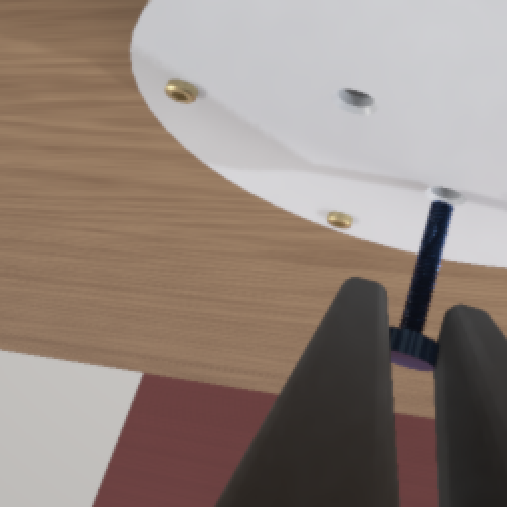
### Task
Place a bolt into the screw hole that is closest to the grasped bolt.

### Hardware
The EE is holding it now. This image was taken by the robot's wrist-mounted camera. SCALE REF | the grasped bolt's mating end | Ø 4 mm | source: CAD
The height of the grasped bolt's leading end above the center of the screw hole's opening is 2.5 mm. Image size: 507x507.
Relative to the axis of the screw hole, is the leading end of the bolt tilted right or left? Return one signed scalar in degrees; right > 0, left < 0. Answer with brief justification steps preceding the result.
Leading end at (442, 205)
20 mm back along its center line: (409, 333)
If it were straight, that would be at (418, 335)
The difference has a component of 9.2 px left
At about 6.8 px/mm, that's 9.2 / 6.8 = 1.4 mm
Its tail end leans asin(1.4 / 20) = 4° that way, so its leading end points right
Answer: 4
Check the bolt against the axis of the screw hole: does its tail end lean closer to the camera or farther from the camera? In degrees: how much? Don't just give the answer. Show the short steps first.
If it were straight, the bolt would be seen about 68° from end-on
It's seen about 70° from end-on
Its tail end leans 70 - 68 = 2° farther from the camera, so its leading end points closer to the camera
Answer: 2° farther
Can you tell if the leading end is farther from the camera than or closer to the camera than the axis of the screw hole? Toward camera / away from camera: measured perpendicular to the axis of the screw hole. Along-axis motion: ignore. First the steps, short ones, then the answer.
Leading end at (442, 205), screw hole at (445, 196)
Gap along the axis ≈ 2.5 mm
Pushed straight in, it lands at (445, 191)
Its miss has a component of 5.5 px closer to the camera
Scale that way ≈ 2.4 px/mm
Offset = 5.5 / 2.4 = 2.3 mm
Answer: closer
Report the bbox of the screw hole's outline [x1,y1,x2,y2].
[429, 189, 461, 203]
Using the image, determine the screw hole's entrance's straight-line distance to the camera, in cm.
13.3 cm
